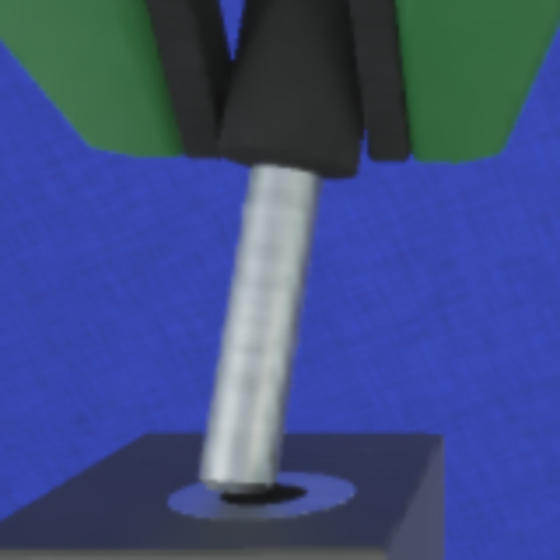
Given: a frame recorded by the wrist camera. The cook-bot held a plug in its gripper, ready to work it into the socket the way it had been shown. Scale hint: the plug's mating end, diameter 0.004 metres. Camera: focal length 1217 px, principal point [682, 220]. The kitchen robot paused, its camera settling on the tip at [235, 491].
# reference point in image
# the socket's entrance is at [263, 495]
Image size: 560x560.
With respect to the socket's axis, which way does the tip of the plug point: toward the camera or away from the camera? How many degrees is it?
Toward, 10°
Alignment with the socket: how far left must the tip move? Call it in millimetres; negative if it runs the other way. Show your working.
Tip at [235, 491], socket at [263, 495]
Gap along the axis ≈ 0.5 mm
Pushed straight in, it lands at [235, 499]
Its miss has a component of 27.8 px left
Scale that way ≈ 19.72 px/mm
Offset = 27.8 / 19.72 = 1.4 mm
So: -1.4
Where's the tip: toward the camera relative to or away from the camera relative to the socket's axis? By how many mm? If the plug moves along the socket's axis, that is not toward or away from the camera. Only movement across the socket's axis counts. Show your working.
Tip at [235, 491], socket at [263, 495]
Gap along the axis ≈ 0.5 mm
Pushed straight in, it lands at [235, 499]
Its miss has a component of 2.9 px toward the camera
Scale that way ≈ 4.73 px/mm
Offset = 2.9 / 4.73 = 0.6 mm
So: Toward, 0.6 mm
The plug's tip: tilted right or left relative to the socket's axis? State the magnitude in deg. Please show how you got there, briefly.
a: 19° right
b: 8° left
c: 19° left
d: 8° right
Tip at [235, 491]
20 mm back along its center line: [294, 129]
If it were straight, that would be at [238, 116]
The difference has a component of 56.7 px right
At about 19.35 px/mm, that's 56.7 / 19.35 = 2.9 mm
Its rear end leans asin(2.9 / 20) = 8° that way, so its tip points left
So: b
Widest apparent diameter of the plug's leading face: 55 px
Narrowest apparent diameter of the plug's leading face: 4 px
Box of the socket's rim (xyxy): [219, 484, 307, 506]
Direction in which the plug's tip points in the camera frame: [-0.10, 0.98, -0.17]
